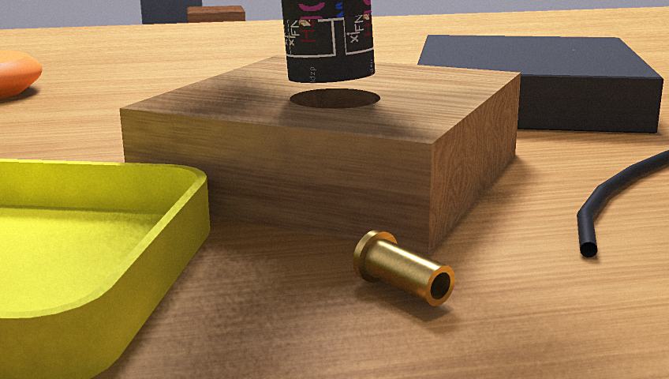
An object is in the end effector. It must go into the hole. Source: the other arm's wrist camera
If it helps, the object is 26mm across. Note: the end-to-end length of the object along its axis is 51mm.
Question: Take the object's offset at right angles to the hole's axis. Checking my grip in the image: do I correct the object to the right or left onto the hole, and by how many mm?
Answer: Right, 0.9 mm
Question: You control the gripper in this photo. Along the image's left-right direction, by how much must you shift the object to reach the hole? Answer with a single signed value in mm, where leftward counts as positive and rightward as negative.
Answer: -0.9 mm
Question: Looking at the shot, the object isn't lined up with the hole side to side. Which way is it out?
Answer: Left
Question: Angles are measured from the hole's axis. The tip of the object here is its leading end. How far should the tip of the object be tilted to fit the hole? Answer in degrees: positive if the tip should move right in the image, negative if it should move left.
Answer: -4°
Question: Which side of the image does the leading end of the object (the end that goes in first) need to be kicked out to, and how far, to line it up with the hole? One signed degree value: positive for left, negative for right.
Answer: 4°
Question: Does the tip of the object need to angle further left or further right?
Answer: Further left
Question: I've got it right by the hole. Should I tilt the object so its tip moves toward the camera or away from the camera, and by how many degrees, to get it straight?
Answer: Tip away from the camera, 4°
